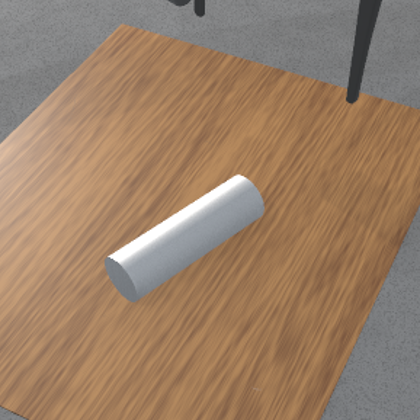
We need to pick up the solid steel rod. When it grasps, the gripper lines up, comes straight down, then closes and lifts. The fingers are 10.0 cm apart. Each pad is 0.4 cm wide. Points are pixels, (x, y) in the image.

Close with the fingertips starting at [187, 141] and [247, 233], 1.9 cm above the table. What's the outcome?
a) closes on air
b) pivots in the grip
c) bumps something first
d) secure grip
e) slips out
e
